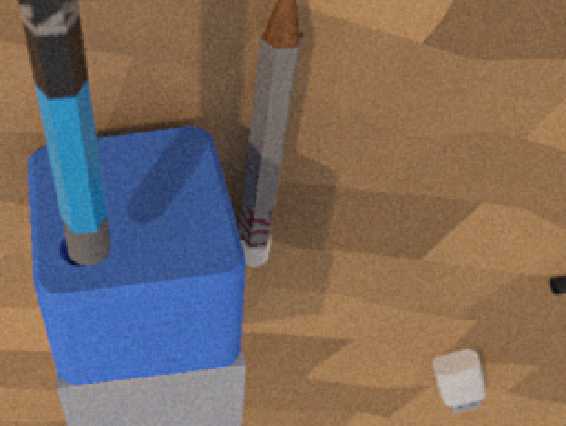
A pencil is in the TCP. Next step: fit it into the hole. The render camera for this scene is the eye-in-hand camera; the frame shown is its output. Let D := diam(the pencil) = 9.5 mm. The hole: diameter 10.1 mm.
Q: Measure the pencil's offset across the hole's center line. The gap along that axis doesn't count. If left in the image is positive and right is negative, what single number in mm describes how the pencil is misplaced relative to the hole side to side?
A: -2.0 mm
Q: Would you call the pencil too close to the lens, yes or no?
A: Yes
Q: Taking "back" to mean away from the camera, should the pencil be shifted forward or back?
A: back
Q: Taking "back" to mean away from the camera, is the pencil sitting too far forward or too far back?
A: too far forward
